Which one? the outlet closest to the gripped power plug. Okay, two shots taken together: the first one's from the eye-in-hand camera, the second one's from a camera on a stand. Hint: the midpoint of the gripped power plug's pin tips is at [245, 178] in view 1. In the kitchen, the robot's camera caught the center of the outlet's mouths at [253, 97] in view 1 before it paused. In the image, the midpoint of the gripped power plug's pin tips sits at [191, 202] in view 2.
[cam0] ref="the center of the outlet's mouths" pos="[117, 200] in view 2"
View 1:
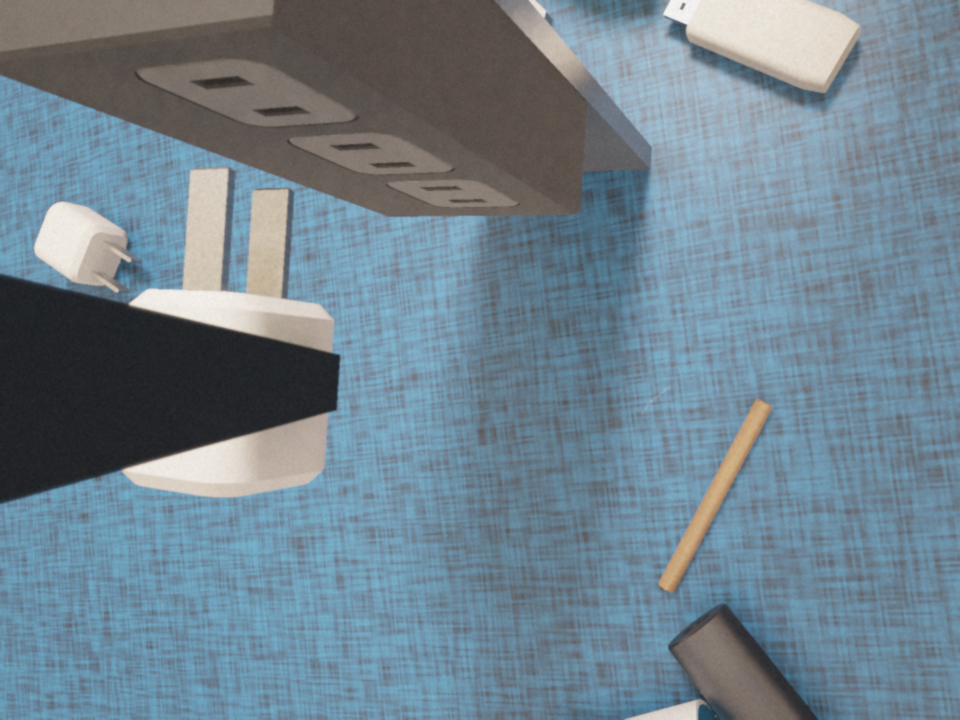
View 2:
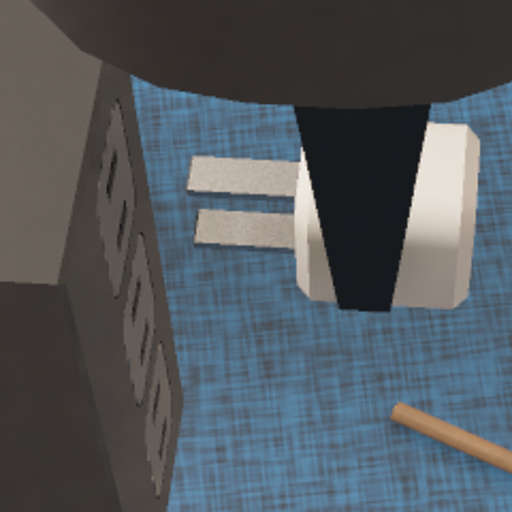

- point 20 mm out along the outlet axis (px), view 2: [248, 208]
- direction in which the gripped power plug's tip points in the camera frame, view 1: [0.06, -1.00, 0.00]
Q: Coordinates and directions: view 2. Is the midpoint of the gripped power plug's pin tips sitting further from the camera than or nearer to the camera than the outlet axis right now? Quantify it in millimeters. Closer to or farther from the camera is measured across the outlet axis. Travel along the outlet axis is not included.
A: nearer, 0.5 mm
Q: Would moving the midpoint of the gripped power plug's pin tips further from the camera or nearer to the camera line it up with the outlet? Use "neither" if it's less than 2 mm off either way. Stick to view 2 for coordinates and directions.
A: neither
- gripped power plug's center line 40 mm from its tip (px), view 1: [226, 466]
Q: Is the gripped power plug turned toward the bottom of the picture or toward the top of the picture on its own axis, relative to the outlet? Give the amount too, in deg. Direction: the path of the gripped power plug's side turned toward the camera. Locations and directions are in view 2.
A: 0 deg
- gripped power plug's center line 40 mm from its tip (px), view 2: [459, 218]
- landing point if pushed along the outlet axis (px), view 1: [250, 96]
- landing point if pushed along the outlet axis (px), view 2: [116, 198]
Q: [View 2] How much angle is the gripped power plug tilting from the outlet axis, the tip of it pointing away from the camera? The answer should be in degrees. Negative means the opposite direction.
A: 0
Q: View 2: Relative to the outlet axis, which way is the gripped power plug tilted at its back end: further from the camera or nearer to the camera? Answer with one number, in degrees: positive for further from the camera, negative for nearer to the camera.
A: 0
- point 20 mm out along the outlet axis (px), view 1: [243, 241]
